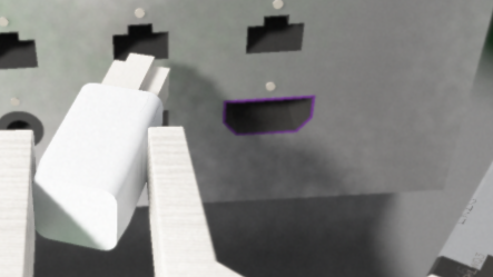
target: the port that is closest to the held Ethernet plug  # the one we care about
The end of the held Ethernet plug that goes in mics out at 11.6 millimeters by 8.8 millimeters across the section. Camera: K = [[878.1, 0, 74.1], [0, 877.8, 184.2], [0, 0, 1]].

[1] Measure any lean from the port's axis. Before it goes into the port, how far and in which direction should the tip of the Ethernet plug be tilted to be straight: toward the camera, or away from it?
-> 4° toward the camera
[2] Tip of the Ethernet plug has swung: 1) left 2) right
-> 2
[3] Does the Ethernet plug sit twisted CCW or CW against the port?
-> It sits twisted 3° CW.
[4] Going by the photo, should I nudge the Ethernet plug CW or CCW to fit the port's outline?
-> Nudge it 3° CCW.
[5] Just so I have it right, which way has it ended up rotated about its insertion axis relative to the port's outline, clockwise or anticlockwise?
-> Clockwise
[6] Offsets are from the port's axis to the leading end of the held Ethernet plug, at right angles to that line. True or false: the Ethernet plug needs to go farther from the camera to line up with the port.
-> False
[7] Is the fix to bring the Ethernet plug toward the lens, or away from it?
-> Toward the lens, 0.7 mm.
